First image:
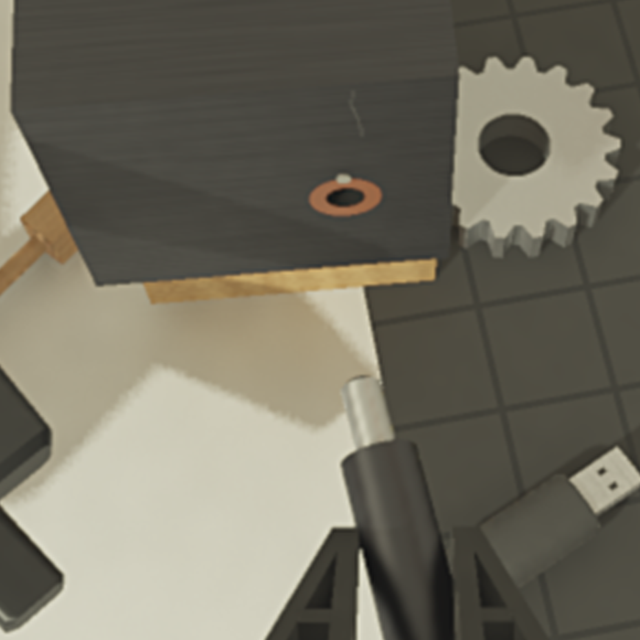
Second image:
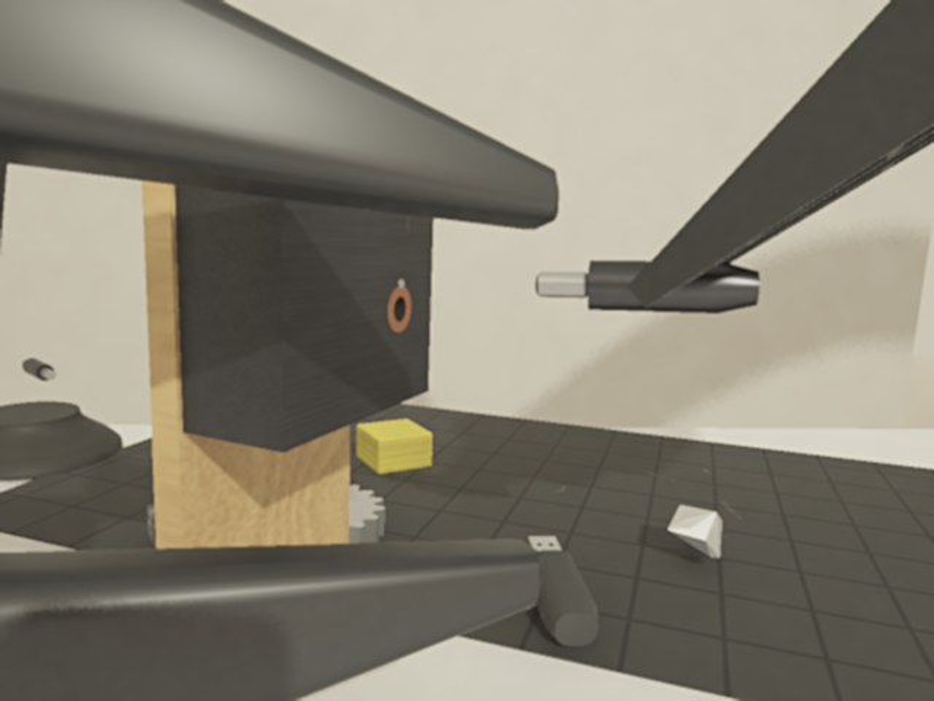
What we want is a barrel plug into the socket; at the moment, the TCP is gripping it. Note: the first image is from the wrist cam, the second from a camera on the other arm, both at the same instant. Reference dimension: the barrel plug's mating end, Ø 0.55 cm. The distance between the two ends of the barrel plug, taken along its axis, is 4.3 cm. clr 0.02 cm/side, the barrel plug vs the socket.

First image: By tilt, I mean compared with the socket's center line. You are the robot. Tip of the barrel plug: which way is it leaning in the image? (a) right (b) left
b
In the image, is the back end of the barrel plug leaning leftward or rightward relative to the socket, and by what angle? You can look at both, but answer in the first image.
Rightward, 9°
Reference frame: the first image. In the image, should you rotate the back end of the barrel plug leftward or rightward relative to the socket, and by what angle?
Leftward, 9°
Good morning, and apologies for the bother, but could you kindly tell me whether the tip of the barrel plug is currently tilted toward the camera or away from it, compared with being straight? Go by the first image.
Away
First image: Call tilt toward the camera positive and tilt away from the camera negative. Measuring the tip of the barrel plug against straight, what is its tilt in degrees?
-2°
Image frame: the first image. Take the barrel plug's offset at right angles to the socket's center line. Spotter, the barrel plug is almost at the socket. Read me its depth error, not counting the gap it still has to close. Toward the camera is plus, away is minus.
+8 mm
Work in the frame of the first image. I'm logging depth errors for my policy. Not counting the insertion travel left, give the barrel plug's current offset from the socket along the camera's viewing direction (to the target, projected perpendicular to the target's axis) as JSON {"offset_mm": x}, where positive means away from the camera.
{"offset_mm": -8}
